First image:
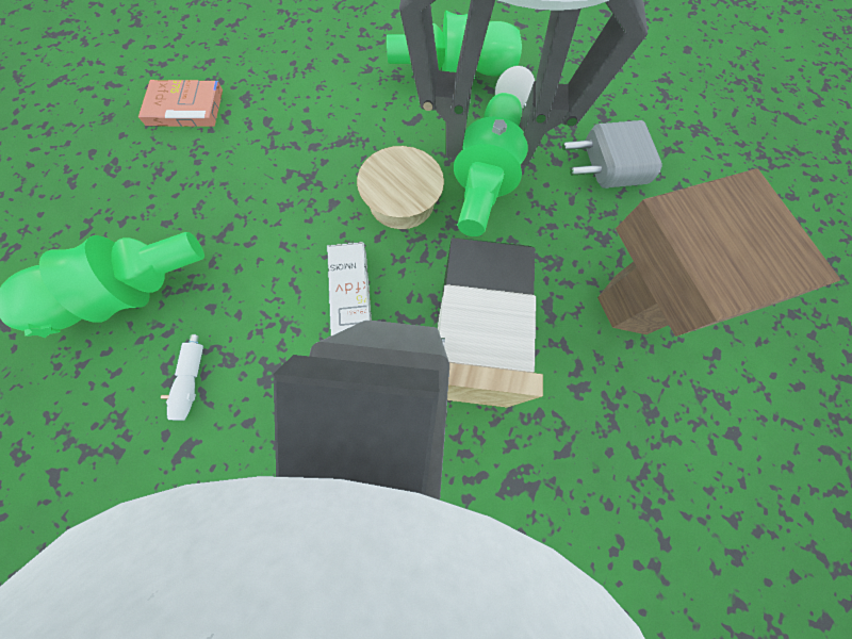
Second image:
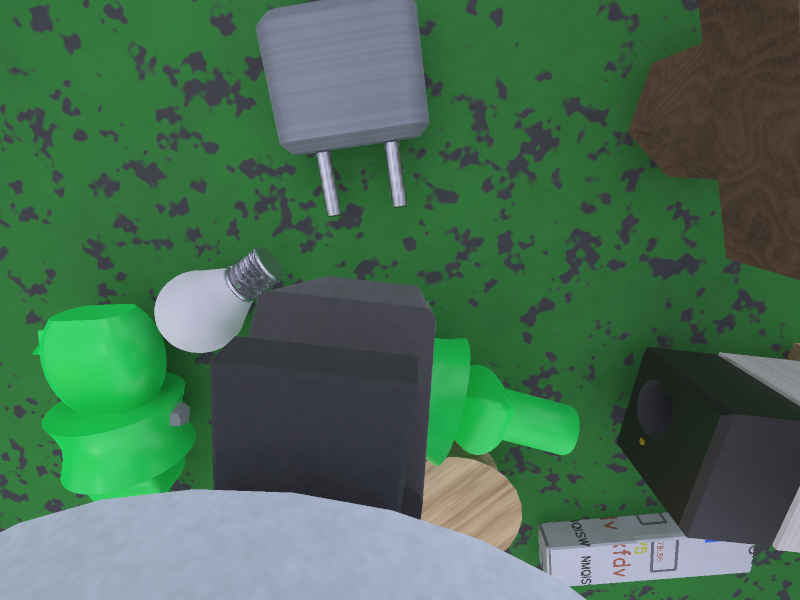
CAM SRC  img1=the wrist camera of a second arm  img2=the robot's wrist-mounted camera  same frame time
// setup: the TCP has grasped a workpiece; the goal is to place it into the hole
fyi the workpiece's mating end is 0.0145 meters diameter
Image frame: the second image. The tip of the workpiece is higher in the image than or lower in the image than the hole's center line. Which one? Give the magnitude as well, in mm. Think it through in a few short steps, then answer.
Leading end at (567, 430), hole at (653, 409)
Gap along the axis ≈ 21.6 mm
Pushed straight in, it lands at (639, 438)
Its miss has a component of 30.7 px toward the bottom of the picture
Scale that way ≈ 3.56 px/mm
Offset = 30.7 / 3.56 = 8.6 mm
Final answer: 8.6 mm lower
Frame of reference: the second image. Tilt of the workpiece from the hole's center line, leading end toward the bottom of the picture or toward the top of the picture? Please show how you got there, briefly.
Leading end at (567, 430)
30 mm back along its center line: (470, 405)
If it were straight, that would be at (466, 419)
The difference has a component of 15.0 px toward the top of the picture
At about 3.51 px/mm, that's 15.0 / 3.51 = 4.3 mm
Its tail end leans asin(4.3 / 30) = 8° that way, so its leading end points toward the bottom of the picture
Final answer: Down
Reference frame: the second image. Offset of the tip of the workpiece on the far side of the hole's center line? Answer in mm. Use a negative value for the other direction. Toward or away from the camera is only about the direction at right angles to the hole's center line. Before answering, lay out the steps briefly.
The second image: leading end at (567, 430), hole at (653, 409)
The first image: leading end at (471, 228), hole at (491, 266)
Let g be the gap along the axis, d the offset away from the second image's camera, and s the offset downward in the second image
s ≈ 8.6 mm
In the second image it looks 22.1 mm out along the axis: 0.85 g + 0.53 d - 0.02 s = 22.1
In the first image it looks 19.0 mm out along the axis: 0.88 g - 0.36 d + 0.31 s = 19.0
Solving: g = 21.6 mm, d = 7.4 mm
Final answer: 7.4
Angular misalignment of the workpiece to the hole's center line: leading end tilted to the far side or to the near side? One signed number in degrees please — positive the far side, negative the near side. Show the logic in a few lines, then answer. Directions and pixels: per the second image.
If it were straight, the workpiece would be seen about 67° from end-on
It's seen about 63° from end-on
Its tail end leans 67 - 63 = 4° to the near side, so its leading end points to the far side
Final answer: 4
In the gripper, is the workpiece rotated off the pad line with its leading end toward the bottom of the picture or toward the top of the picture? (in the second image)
Down
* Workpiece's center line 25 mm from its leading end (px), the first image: (482, 189)
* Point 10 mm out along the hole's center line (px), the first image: (492, 248)
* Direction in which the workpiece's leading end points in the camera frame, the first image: [-0.27, 0.91, -0.31]
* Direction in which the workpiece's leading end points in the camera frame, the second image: [0.96, 0.26, 0.05]
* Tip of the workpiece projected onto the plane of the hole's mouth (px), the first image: (467, 266)
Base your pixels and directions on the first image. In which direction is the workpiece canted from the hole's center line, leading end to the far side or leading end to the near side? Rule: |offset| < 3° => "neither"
neither
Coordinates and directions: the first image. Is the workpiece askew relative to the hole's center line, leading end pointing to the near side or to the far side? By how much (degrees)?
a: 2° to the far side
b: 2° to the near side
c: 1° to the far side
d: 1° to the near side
b
